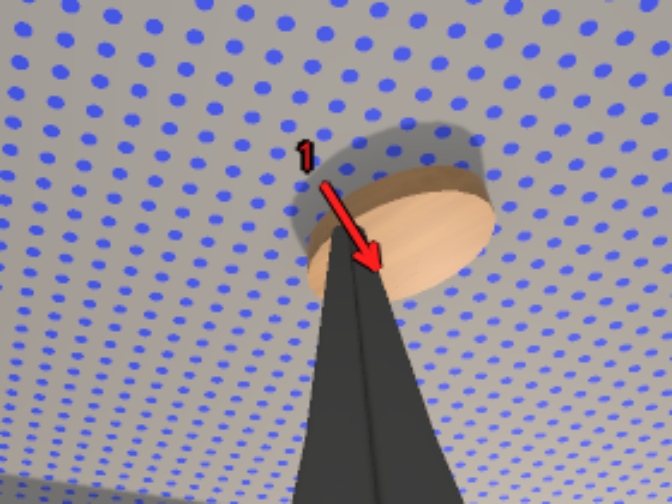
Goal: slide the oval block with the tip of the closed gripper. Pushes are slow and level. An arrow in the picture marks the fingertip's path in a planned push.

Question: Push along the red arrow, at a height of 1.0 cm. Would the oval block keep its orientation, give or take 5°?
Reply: No
